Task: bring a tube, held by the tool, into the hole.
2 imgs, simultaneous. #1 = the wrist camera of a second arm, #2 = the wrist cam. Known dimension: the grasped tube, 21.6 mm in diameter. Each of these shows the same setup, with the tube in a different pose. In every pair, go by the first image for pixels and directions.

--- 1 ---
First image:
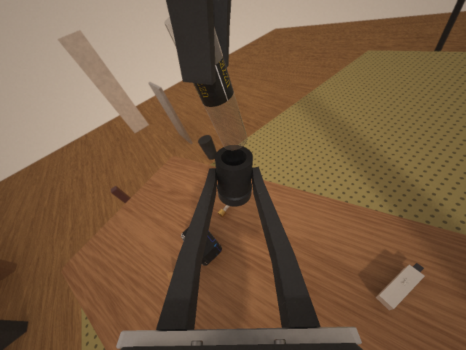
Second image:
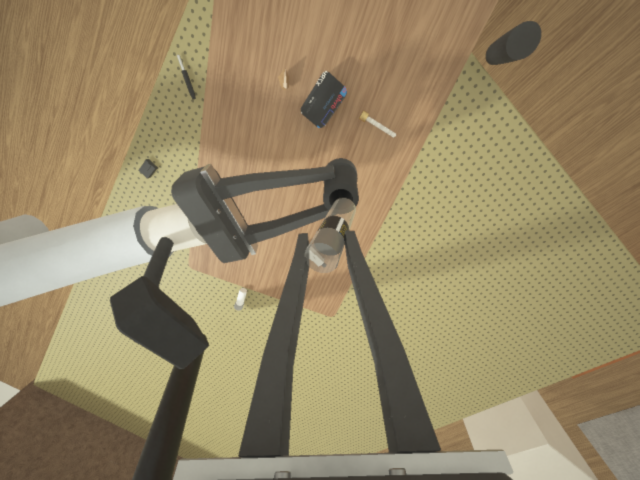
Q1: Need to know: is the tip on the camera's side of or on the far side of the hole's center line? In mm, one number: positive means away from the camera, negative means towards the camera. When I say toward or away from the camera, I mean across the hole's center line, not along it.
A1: +2.6

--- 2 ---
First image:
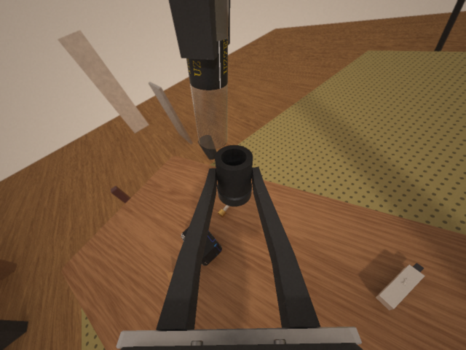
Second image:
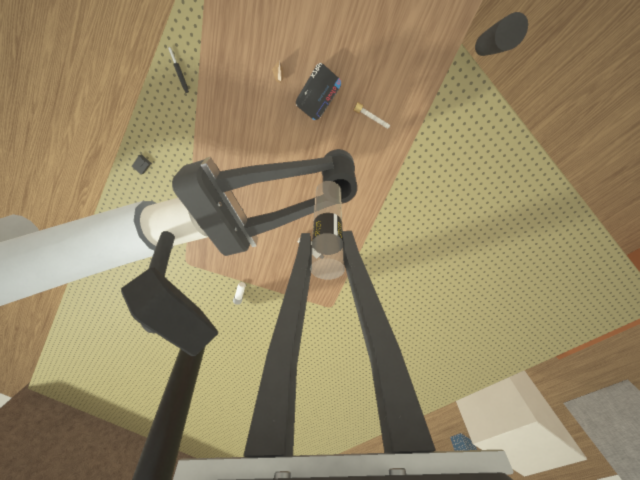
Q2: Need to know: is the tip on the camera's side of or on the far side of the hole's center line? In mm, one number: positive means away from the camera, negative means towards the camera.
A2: -7.6

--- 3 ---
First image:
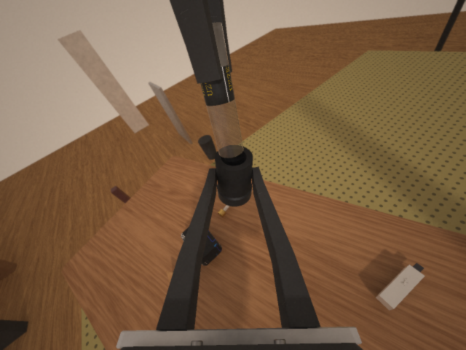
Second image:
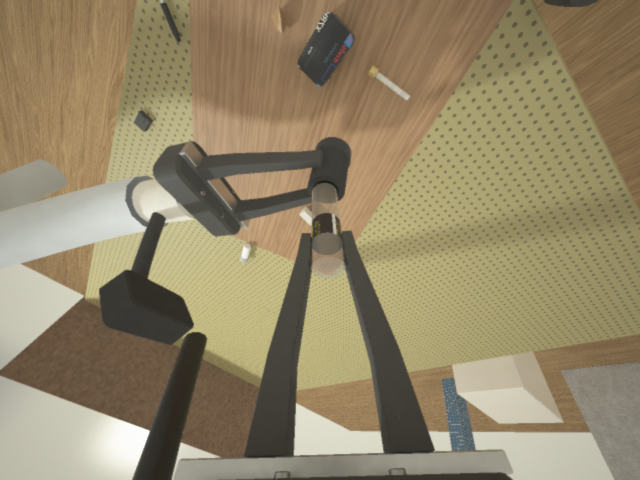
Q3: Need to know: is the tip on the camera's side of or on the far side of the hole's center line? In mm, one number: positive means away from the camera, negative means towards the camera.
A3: -0.2

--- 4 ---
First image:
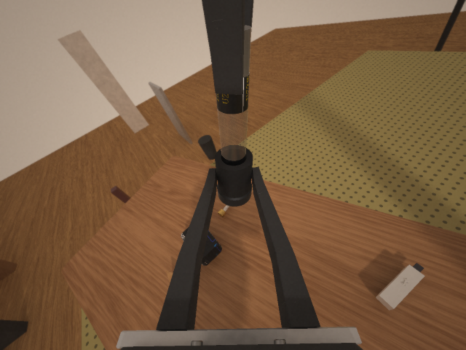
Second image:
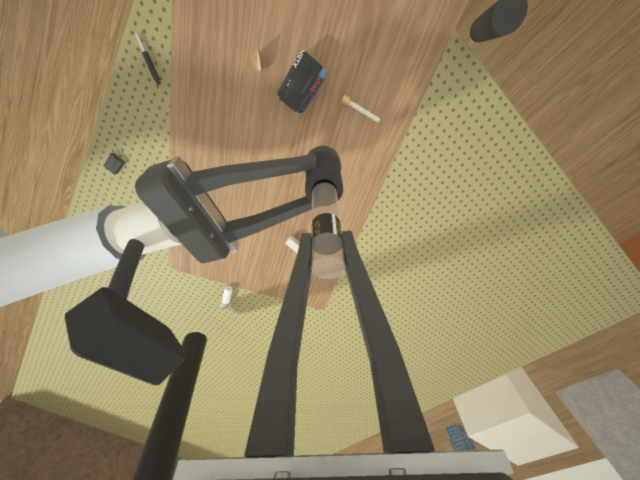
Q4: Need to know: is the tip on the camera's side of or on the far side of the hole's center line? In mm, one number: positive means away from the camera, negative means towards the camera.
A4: 0.0

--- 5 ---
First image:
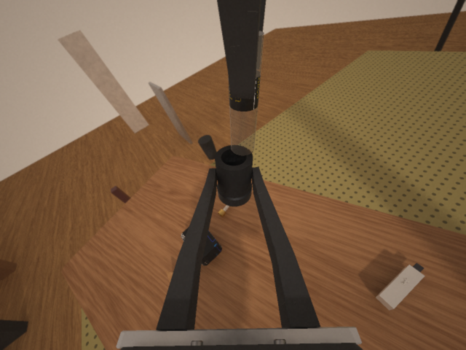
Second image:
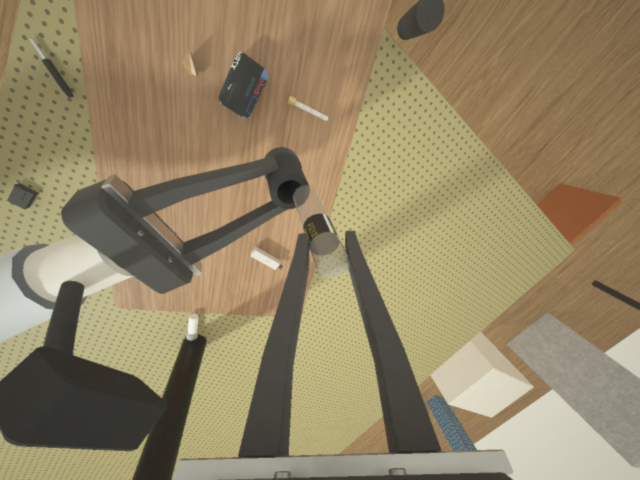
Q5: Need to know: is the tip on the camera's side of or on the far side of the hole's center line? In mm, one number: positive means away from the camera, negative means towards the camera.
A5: +11.2
